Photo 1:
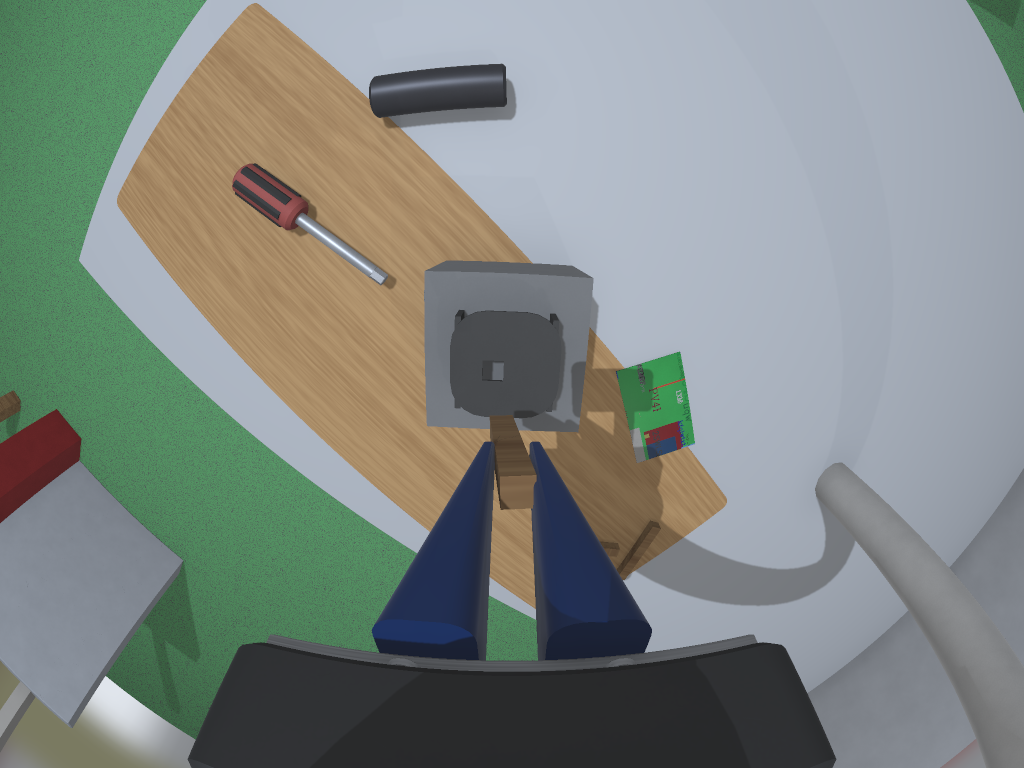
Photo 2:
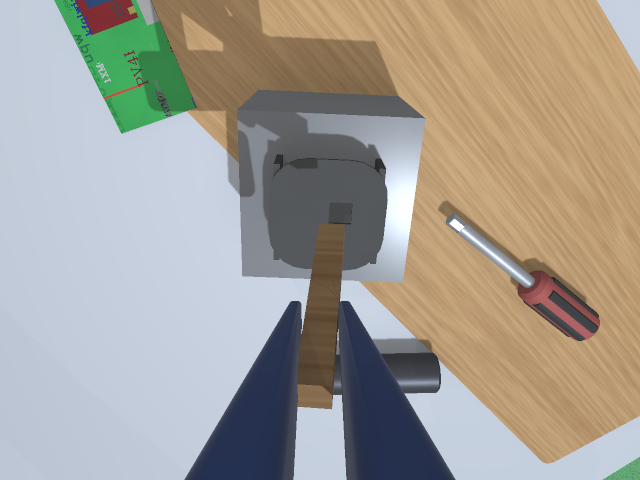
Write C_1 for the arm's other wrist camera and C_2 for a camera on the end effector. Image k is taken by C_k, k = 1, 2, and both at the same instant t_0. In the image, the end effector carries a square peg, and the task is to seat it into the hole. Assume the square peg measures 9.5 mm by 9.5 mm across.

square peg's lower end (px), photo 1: [501, 426]
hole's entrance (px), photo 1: [492, 370]
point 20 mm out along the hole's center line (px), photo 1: [491, 384]
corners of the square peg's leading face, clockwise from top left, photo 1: [489, 415], [512, 415], [512, 437], [490, 437]
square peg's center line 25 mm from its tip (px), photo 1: [505, 443]
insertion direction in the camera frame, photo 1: [0.00, -0.35, 0.94]
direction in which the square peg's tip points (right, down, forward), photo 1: [-0.09, -0.15, 0.98]
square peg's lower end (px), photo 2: [331, 234]
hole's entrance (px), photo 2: [340, 213]
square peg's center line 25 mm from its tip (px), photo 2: [326, 277]
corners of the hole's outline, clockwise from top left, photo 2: [329, 202], [352, 203], [350, 224], [328, 223]
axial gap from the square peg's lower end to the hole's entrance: 45.0 mm
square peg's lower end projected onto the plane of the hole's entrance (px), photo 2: [329, 194]
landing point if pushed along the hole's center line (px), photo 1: [503, 388]
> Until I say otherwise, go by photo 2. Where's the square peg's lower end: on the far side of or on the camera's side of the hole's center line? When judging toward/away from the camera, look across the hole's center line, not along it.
camera's side
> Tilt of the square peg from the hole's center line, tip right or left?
right
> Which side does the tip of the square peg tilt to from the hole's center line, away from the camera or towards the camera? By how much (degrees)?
11° towards
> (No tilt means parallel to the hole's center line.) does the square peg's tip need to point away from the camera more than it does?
yes
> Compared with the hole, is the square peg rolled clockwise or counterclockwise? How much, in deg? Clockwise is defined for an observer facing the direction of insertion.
3° counterclockwise
